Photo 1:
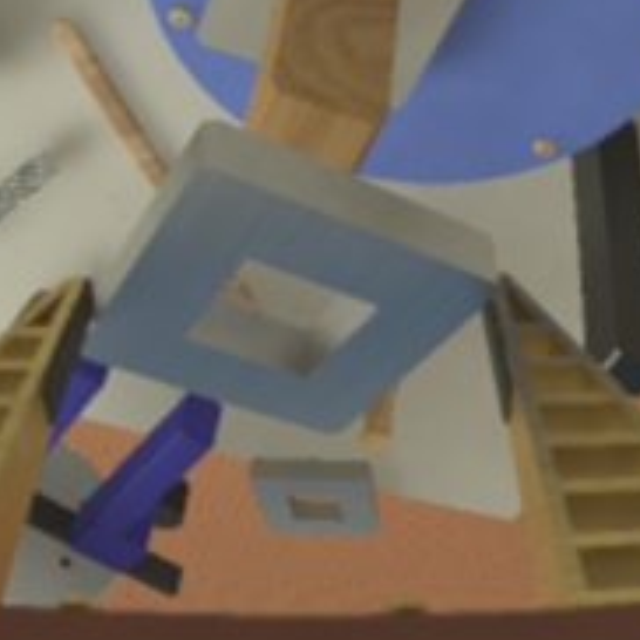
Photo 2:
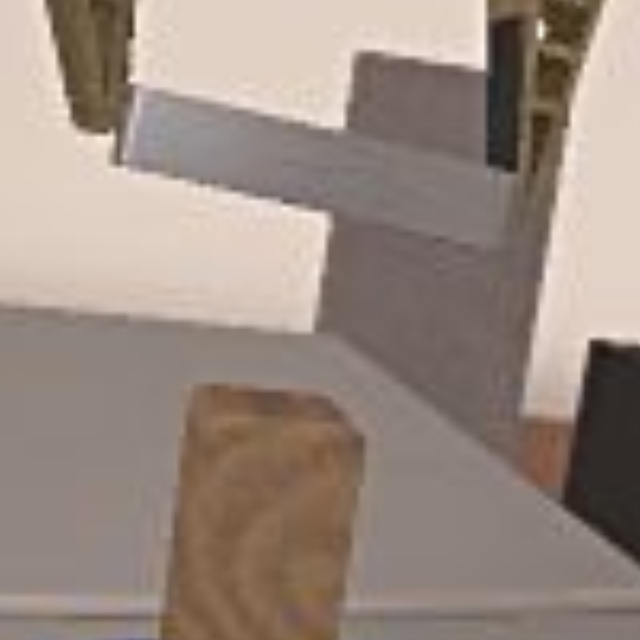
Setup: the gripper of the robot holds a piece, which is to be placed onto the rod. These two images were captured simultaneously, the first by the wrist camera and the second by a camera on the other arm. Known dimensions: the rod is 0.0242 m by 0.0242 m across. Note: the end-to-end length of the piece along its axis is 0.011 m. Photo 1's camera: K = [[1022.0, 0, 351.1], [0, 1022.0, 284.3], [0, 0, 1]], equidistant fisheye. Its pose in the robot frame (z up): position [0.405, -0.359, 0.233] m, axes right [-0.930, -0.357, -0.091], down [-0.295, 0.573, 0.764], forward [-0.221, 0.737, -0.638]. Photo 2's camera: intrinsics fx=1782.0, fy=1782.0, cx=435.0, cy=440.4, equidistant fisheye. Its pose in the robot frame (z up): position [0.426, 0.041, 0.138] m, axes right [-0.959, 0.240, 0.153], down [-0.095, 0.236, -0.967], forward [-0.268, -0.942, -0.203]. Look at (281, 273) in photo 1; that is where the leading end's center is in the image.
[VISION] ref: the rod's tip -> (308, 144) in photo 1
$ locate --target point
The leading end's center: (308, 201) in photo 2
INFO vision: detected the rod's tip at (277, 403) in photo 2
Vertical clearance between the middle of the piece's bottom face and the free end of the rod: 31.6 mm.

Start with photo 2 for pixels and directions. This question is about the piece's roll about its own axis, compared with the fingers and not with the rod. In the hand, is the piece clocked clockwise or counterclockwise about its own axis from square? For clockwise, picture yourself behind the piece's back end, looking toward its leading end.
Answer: clockwise
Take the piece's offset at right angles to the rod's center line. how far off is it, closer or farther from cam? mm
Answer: closer, 3 mm
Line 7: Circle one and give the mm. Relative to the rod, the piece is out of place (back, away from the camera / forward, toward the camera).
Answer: Forward, toward the camera, 3 mm
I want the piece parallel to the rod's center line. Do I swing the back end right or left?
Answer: left
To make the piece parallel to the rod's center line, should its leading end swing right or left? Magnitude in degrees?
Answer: right, 5.0 degrees
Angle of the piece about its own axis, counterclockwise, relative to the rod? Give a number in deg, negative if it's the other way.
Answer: -10.2
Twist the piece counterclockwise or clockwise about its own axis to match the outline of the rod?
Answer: counterclockwise
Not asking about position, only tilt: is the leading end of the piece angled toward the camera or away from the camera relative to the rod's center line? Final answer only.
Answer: toward
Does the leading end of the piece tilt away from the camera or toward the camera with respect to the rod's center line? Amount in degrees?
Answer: toward, 2.7 degrees
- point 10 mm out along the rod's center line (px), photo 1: (302, 179)
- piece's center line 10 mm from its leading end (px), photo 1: (279, 317)
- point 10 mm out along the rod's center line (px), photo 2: (285, 339)
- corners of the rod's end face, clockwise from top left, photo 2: (204, 383), (328, 395), (353, 424), (220, 411)
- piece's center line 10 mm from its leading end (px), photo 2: (323, 136)
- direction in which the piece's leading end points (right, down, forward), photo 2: [-0.24, 0.96, 0.15]
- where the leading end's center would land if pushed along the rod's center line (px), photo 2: (278, 407)
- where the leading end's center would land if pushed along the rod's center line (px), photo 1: (302, 154)
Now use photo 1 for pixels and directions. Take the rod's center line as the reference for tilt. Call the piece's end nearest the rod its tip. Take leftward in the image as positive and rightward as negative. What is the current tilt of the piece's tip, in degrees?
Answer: 5.7°
